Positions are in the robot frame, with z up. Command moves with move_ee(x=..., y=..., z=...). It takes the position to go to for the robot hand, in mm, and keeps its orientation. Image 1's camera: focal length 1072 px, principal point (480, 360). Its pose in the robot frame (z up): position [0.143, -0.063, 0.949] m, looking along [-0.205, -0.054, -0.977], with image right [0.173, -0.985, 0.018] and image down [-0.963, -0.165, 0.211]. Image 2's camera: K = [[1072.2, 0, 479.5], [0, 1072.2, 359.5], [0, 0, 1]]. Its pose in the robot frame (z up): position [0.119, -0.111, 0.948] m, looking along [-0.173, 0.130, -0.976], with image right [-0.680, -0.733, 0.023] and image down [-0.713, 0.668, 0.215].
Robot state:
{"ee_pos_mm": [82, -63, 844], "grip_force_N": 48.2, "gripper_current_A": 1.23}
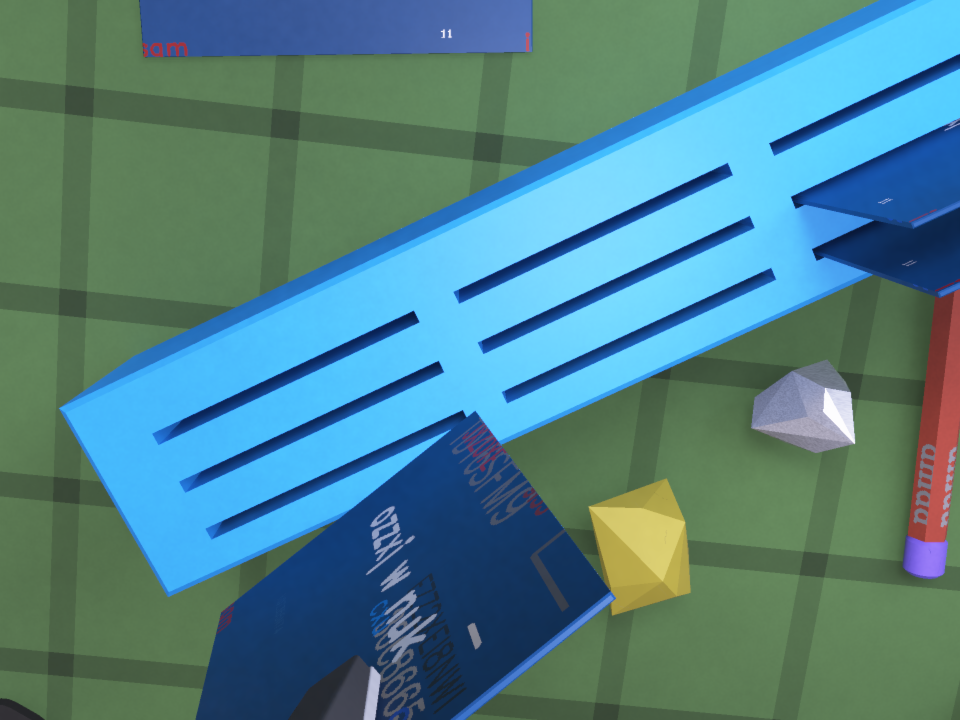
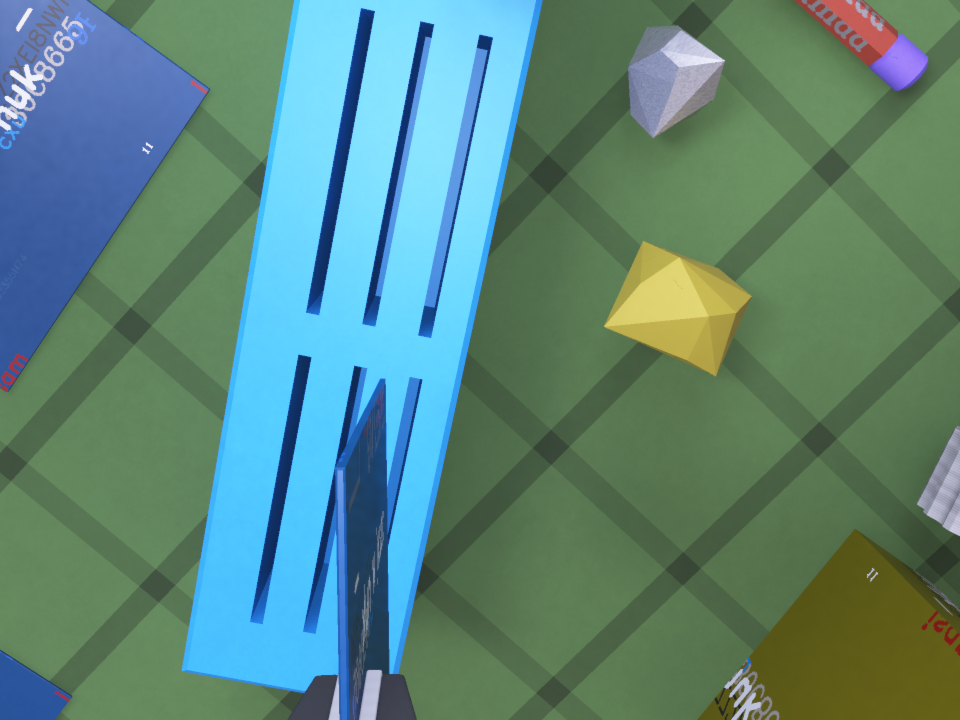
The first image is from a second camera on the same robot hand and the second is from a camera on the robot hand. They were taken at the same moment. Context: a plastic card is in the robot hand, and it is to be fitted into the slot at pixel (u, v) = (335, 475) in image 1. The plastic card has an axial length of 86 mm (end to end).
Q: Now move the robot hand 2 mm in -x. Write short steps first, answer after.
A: Now at [82, -63, 844]
Move by [-2, 0, 0]
x: 82 - 2 = 80
y: -63 + 0 = -63
z: 844 + 0 = 844
=> move_ee(x=80, y=-63, z=844)
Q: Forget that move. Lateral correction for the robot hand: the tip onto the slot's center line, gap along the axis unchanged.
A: move_ee(x=78, y=-58, z=844)
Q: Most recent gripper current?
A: 1.23 A
